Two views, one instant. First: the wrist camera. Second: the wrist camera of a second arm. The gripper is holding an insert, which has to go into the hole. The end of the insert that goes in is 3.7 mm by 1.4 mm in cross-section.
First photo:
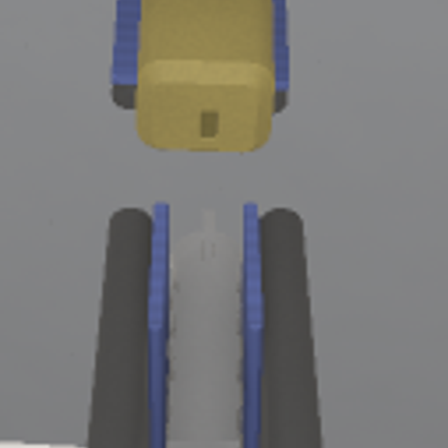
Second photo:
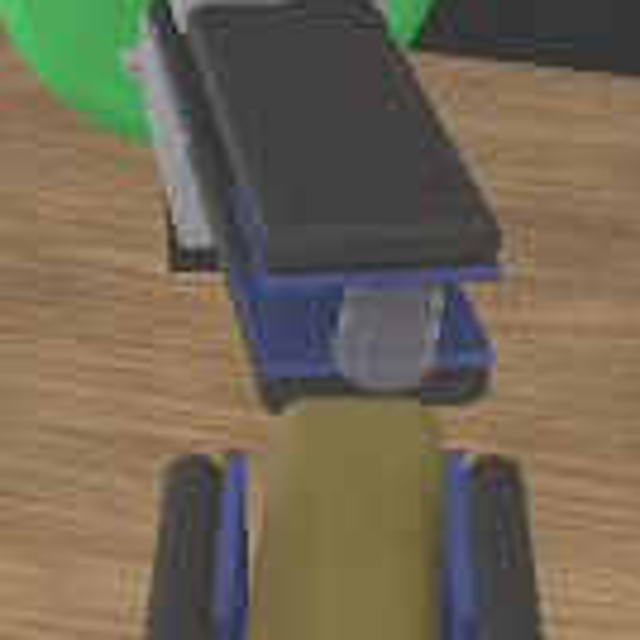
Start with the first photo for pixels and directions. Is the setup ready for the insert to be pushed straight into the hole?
No. Tilt the insert's back end 3 deg toward the viewer, pivoting on its tip. Then slide it straight in.
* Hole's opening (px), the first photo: (208, 124)
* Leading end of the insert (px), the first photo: (208, 220)
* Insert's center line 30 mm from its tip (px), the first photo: (203, 440)
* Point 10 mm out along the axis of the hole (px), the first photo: (207, 182)
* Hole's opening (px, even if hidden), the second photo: (372, 476)
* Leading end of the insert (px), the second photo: (377, 384)
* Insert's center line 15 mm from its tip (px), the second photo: (392, 308)
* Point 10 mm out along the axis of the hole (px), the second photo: (377, 418)
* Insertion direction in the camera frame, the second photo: [-0.05, 0.58, -0.81]
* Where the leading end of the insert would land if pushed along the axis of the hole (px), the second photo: (370, 478)
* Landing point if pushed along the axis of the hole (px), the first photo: (209, 123)

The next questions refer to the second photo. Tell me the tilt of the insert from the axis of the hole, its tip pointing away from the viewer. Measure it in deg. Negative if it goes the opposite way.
1
